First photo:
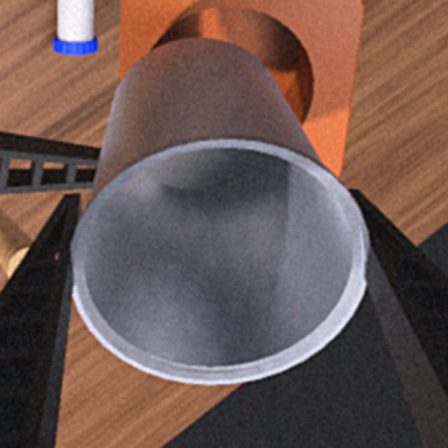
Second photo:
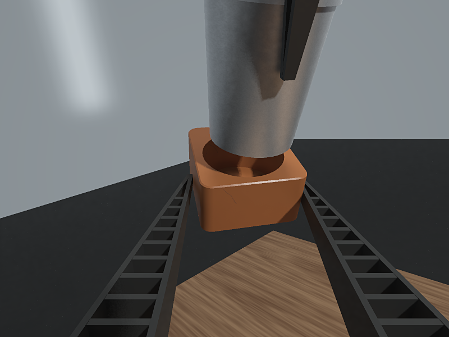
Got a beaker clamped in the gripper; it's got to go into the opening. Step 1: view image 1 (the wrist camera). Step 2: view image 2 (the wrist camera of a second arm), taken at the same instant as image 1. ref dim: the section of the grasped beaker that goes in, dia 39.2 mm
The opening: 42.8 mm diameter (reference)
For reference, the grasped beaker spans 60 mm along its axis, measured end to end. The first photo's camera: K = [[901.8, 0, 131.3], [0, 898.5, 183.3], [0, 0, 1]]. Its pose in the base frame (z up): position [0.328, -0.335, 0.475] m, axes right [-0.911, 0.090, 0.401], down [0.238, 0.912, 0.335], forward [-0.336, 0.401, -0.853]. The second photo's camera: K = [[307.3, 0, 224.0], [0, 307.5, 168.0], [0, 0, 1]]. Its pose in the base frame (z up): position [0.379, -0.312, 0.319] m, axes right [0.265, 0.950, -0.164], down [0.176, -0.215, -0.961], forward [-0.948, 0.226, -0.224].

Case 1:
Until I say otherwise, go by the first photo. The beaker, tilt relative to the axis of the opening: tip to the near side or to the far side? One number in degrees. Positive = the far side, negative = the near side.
-2
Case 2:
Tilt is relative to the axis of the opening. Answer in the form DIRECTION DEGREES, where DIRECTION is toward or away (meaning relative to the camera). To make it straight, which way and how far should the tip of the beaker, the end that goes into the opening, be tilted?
away 2
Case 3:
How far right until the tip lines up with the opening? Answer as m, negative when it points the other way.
0.0080
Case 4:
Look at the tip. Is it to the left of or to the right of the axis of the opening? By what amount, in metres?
0.0080 m left
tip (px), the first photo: [196, 117]
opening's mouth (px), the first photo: [226, 91]
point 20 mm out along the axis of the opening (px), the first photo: [233, 125]
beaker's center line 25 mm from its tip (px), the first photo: [204, 171]
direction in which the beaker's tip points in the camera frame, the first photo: [0.00, -0.51, 0.86]
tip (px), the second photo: [250, 135]
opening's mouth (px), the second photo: [243, 152]
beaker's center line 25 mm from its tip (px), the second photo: [257, 84]
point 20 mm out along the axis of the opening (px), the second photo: [246, 117]
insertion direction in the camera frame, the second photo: [-0.03, 0.81, 0.58]
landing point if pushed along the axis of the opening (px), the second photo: [248, 160]
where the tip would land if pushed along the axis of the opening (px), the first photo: [193, 93]
